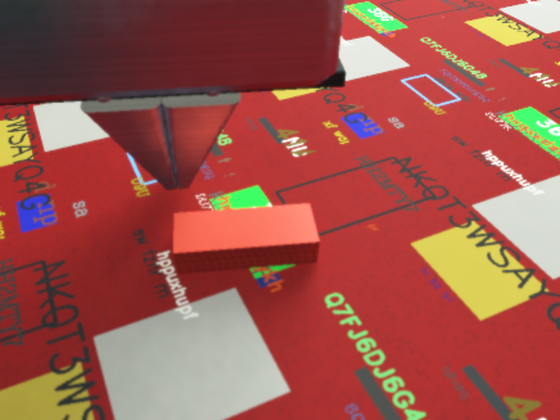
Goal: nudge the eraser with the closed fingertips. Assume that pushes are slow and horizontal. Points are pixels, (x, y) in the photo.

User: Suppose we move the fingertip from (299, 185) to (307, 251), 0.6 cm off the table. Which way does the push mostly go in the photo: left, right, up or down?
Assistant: down

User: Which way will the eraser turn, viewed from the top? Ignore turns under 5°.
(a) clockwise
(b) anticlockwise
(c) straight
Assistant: a
